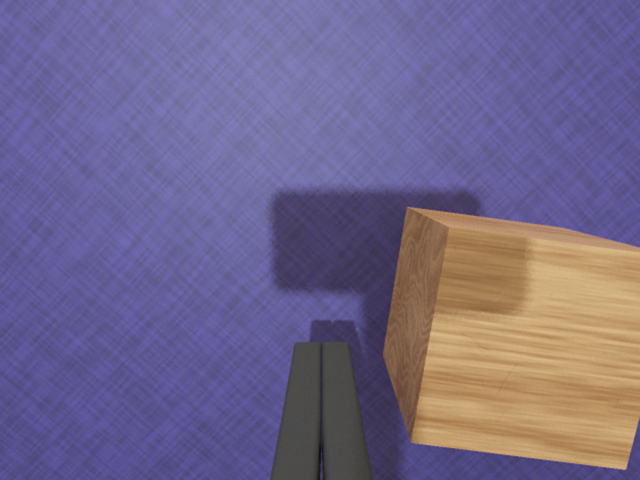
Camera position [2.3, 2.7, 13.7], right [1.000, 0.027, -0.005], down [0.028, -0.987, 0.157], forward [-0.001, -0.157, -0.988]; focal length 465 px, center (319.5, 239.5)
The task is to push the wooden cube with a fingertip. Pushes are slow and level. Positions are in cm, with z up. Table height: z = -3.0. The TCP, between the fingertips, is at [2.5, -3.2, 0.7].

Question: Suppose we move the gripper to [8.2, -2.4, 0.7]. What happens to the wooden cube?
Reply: It slides, and turns counterclockwise by about 25° (seen from above).

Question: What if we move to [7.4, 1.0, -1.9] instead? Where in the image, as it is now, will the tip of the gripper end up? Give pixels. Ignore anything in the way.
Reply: [470, 219]

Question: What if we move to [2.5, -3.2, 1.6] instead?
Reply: [321, 380]

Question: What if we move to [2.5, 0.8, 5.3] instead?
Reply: [327, 271]

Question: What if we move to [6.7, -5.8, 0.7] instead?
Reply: [458, 451]

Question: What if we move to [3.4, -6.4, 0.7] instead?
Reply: [347, 465]

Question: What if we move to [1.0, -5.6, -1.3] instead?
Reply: [276, 407]

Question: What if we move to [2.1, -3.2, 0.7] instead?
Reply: [309, 366]
